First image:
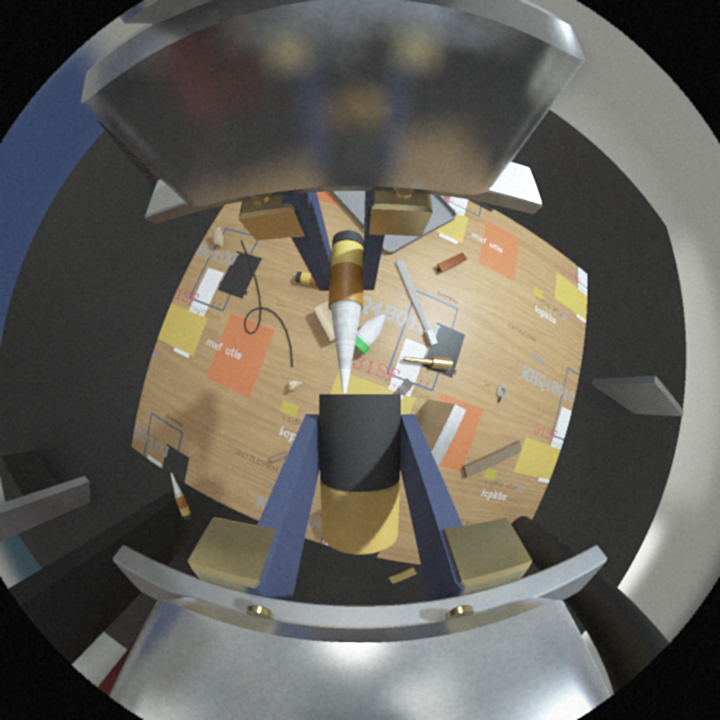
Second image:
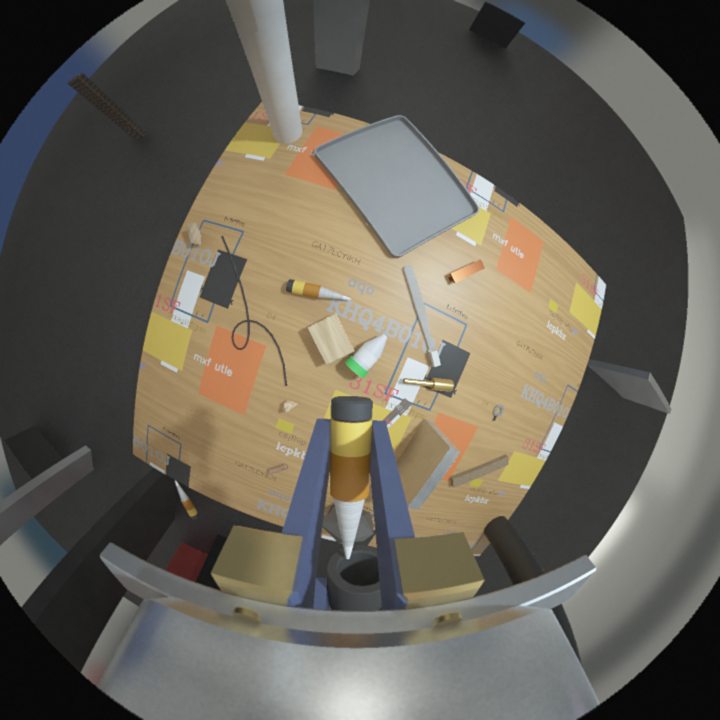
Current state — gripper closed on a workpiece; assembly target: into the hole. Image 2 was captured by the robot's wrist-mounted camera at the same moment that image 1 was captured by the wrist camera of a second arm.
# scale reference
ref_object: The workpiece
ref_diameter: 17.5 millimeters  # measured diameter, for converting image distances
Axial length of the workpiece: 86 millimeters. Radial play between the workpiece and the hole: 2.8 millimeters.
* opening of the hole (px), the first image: [360, 394]
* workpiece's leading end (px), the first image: [344, 392]
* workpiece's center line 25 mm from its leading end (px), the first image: [345, 339]
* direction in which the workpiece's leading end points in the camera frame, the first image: [0.00, 0.97, -0.23]
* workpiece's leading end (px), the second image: [347, 557]
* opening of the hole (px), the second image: [361, 567]
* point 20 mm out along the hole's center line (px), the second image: [363, 542]
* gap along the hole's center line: 0.7 mm
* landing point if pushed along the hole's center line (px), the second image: [347, 558]
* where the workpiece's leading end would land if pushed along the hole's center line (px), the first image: [344, 394]
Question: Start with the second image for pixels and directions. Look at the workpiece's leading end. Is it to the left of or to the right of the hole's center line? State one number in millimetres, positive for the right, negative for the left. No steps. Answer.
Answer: -7.3
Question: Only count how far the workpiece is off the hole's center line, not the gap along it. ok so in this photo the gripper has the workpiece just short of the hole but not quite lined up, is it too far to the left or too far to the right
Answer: too far to the left
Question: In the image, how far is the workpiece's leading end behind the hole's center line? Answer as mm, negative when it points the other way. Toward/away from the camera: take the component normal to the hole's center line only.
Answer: 5.8
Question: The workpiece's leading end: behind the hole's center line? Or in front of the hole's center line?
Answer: behind
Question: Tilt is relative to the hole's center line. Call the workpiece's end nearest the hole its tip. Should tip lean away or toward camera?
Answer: away
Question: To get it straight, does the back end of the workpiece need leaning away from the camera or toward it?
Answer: Toward the camera
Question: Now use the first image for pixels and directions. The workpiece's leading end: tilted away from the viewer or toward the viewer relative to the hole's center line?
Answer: toward
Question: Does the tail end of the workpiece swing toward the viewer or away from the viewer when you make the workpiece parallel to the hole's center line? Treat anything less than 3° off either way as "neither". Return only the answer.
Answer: toward
